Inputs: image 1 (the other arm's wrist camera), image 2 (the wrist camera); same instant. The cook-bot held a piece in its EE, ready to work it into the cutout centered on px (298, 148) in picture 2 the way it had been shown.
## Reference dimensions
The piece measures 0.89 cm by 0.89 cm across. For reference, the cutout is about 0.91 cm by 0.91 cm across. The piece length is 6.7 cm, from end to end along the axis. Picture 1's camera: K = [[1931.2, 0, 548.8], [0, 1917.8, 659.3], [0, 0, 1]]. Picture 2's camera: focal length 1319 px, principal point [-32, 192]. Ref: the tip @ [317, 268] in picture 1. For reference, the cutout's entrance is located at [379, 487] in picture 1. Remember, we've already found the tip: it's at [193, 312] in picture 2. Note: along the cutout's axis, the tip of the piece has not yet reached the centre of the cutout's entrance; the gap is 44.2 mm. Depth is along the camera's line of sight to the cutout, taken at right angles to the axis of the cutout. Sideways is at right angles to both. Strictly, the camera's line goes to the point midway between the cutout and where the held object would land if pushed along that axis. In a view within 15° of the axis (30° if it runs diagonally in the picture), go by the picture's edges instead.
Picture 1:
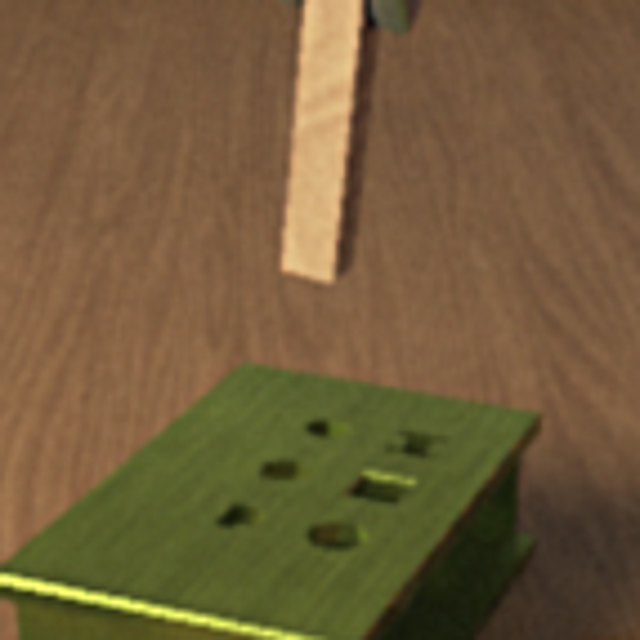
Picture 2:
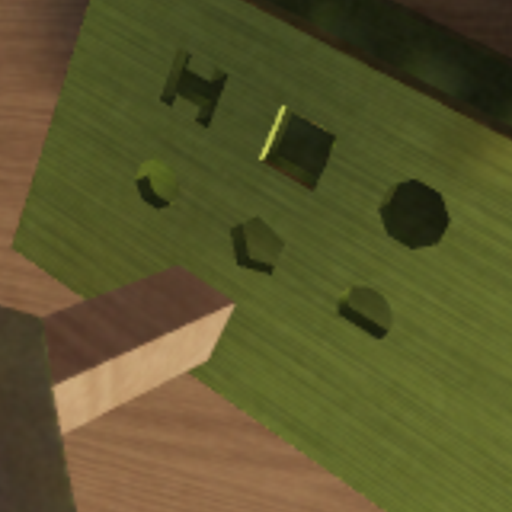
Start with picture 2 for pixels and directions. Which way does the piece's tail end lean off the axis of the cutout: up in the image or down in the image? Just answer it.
Up
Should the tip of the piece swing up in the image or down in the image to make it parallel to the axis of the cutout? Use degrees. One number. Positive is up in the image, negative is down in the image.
4
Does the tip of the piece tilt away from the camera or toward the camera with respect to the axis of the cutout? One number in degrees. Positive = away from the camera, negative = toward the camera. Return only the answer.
5
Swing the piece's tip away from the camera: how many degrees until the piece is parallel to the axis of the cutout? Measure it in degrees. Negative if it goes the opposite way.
-5
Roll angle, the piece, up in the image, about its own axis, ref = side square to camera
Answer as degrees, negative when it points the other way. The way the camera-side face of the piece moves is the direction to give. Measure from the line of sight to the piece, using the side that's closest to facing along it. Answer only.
35
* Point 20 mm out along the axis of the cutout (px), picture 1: [380, 385]
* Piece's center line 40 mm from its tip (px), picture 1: [342, 24]
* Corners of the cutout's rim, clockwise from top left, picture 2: [284, 108], [334, 137], [312, 187], [262, 159]
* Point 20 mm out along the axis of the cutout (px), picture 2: [232, 179]
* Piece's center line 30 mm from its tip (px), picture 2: [60, 371]
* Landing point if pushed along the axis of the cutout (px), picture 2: [347, 221]
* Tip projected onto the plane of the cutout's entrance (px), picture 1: [321, 508]
